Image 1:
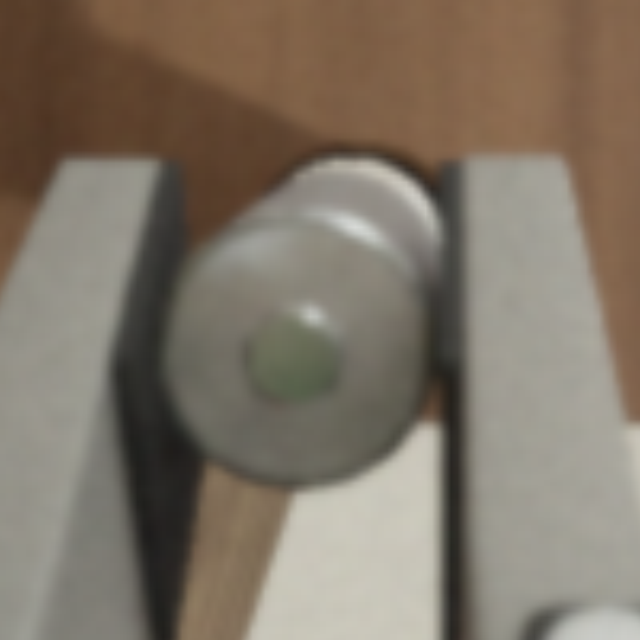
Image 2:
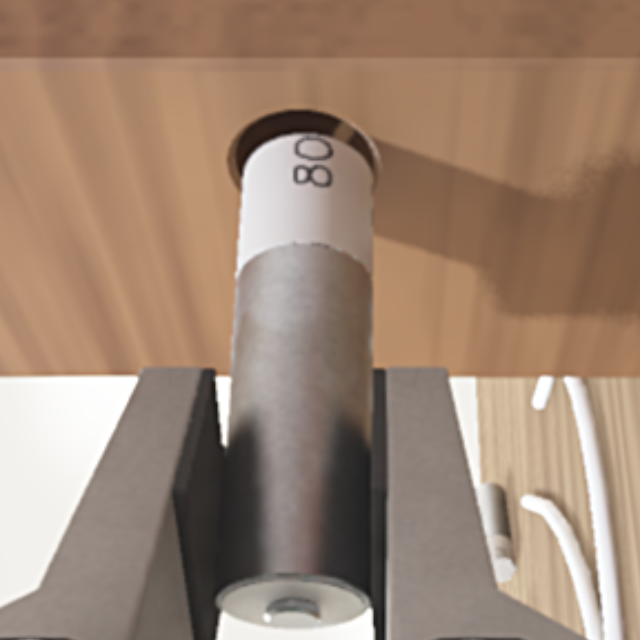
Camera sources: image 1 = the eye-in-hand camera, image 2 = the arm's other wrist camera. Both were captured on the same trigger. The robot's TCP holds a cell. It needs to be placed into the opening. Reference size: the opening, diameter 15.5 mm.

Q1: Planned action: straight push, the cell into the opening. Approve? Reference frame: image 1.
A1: No. Move the cell 0.6 mm to the right. Then guide it straight in.
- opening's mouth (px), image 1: (358, 248)
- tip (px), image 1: (349, 250)
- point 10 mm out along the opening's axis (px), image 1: (351, 262)
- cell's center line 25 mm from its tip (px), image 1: (328, 291)
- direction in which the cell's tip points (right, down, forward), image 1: [0.00, -0.18, 0.98]
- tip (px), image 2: (309, 179)
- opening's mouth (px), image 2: (304, 167)
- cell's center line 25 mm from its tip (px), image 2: (302, 371)
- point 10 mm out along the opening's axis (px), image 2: (301, 239)
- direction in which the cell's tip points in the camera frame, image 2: [0.00, -0.90, 0.43]
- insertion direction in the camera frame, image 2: [0.00, -0.90, 0.43]
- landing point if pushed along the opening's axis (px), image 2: (309, 167)
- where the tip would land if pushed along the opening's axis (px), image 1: (350, 248)
